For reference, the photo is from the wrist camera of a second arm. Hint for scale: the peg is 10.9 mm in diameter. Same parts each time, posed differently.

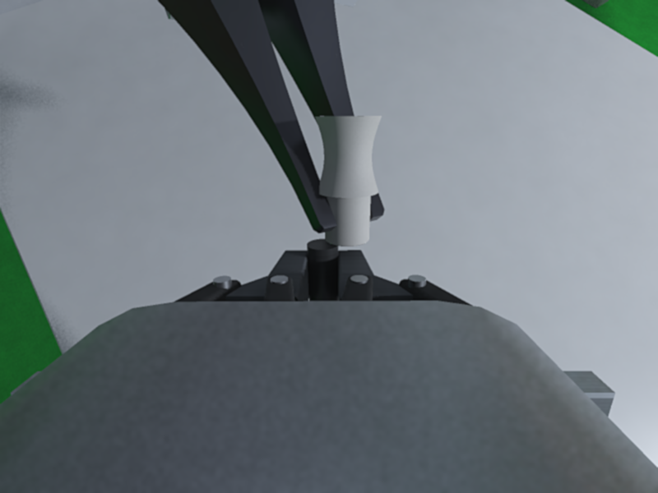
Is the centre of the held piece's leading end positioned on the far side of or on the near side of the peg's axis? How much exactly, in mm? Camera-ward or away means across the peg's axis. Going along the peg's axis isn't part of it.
far side, 5 mm
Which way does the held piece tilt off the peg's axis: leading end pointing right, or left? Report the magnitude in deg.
0°
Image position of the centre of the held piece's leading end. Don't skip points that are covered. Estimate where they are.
[346, 239]
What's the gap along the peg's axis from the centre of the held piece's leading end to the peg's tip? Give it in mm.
0 mm

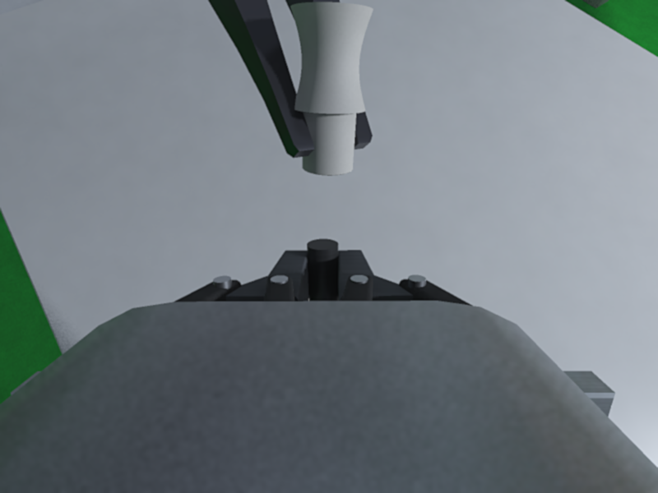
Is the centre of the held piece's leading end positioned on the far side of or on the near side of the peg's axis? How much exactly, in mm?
near side, 3 mm
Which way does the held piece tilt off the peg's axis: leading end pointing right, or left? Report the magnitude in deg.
left, 2°
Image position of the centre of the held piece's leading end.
[327, 168]
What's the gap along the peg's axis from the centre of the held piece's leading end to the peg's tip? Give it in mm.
26 mm
